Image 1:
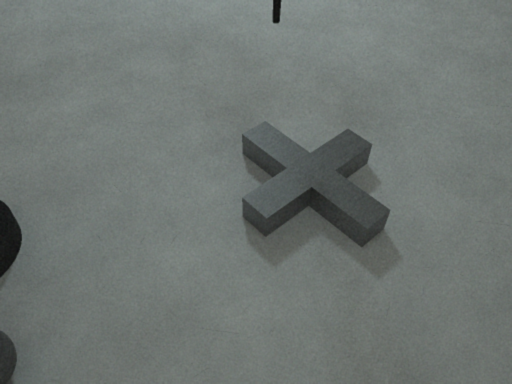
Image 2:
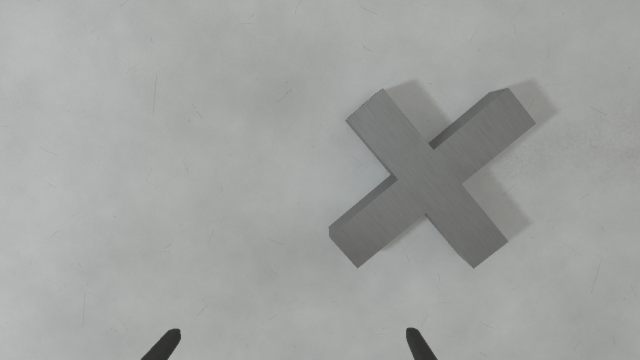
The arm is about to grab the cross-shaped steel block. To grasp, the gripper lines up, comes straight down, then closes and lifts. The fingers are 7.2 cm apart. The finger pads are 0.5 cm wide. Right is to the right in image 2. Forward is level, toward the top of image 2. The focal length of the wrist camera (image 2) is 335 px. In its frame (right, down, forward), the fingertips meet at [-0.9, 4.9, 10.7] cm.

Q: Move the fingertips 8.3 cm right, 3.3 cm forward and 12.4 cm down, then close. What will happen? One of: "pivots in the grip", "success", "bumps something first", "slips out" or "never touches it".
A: success
